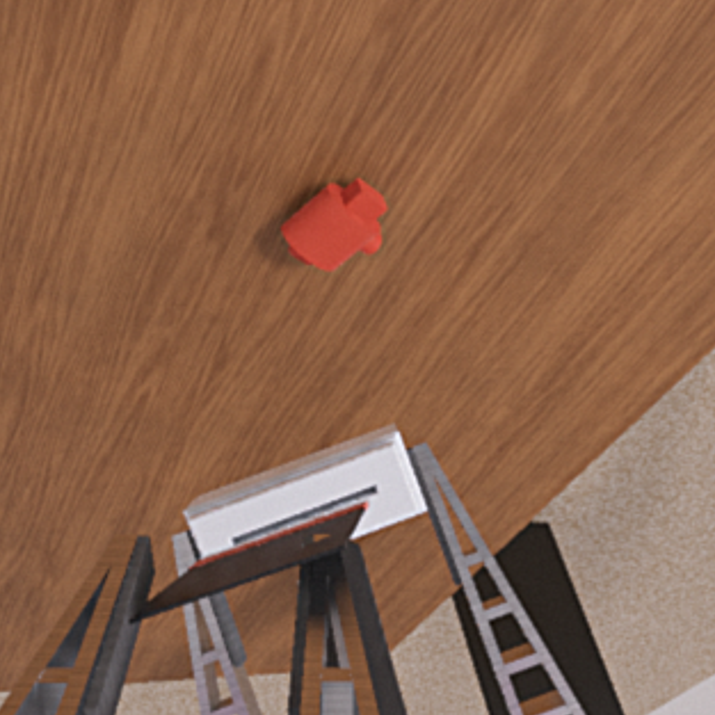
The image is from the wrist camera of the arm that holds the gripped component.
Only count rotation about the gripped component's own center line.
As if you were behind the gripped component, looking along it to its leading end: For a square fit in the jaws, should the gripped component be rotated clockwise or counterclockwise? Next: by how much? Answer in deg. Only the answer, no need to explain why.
Clockwise, 20°
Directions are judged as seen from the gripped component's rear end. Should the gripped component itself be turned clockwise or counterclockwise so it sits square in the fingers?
Clockwise
